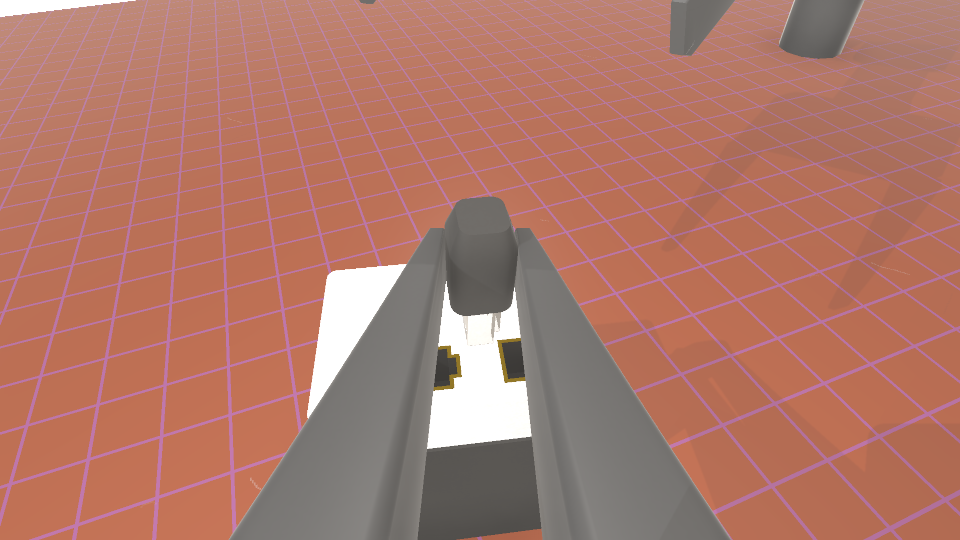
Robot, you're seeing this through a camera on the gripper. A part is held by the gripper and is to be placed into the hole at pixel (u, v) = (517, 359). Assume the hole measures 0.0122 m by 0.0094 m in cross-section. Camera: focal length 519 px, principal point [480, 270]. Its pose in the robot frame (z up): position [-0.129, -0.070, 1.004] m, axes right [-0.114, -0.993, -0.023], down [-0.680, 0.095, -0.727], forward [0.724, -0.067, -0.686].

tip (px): [476, 326]
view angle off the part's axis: 35.6°
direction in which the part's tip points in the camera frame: [-0.03, 0.67, 0.74]
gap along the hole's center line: 11.9 mm
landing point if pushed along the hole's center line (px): [477, 354]
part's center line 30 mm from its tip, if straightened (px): [473, 237]
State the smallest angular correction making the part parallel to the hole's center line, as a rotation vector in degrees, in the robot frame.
[-3, 5, 0]
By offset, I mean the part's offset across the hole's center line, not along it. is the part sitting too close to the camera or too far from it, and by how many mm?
too far from the camera, 1.3 mm
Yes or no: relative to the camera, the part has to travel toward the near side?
Yes
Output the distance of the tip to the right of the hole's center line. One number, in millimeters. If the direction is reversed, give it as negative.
-10.9
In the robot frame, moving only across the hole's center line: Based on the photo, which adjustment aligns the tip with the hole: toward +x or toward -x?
-x
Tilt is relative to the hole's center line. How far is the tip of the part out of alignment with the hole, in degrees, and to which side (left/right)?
3.3 degrees, left
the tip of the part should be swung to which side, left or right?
right
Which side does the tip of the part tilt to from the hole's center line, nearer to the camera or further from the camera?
further
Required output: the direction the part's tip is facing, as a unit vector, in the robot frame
[0.09, 0.05, -0.99]
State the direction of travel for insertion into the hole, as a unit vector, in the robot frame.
[0.00, 0.00, -1.00]
